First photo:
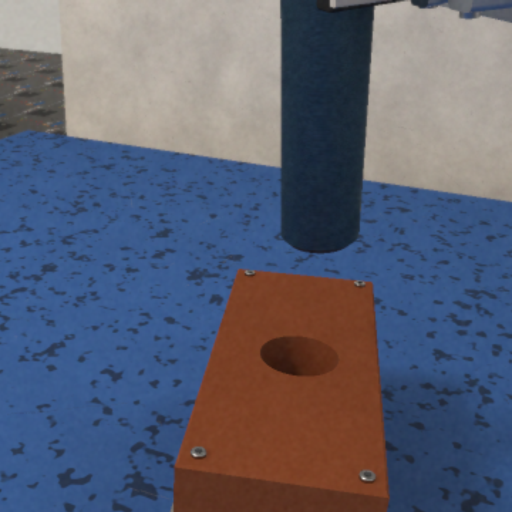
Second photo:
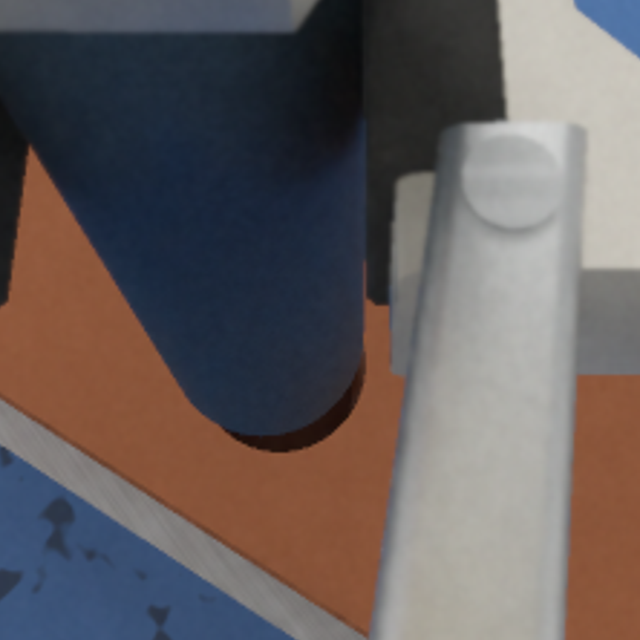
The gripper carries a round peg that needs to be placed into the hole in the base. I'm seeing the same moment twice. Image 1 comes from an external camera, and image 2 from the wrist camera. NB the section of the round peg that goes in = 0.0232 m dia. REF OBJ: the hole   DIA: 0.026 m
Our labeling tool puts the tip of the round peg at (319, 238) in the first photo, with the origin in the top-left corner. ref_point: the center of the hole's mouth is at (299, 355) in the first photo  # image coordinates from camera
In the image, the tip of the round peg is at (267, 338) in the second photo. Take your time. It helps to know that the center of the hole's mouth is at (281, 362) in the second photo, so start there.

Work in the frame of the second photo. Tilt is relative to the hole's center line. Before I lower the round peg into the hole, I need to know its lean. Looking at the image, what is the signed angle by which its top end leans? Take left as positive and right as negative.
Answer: 3°

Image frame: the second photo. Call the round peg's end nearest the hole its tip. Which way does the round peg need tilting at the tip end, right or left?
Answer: Left

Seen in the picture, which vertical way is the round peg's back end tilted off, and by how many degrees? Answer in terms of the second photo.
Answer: Up, 7°

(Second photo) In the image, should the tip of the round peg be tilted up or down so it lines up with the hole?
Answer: up

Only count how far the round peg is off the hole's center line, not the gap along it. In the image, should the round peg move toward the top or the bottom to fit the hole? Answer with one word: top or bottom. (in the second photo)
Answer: top

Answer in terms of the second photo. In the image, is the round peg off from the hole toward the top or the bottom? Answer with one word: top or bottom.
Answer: bottom
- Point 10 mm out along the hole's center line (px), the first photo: (302, 328)
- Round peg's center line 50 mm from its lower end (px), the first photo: (325, 66)
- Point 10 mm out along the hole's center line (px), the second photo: (280, 355)
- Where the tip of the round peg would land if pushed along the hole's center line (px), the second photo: (274, 373)
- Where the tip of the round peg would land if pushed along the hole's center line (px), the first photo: (305, 356)

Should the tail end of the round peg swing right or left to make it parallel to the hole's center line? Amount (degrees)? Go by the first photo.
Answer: Right, 5 deg

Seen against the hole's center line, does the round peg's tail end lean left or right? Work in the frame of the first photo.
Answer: Left
